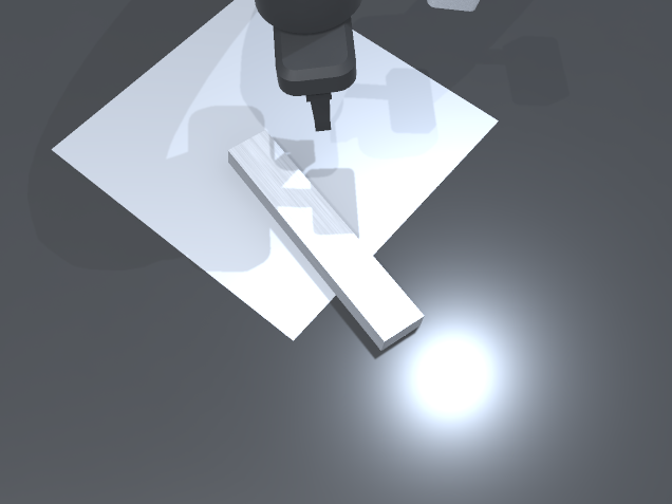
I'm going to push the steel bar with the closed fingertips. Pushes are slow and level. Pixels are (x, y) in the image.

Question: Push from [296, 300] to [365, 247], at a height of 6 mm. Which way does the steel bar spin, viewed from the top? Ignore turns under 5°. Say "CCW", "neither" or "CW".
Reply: CCW
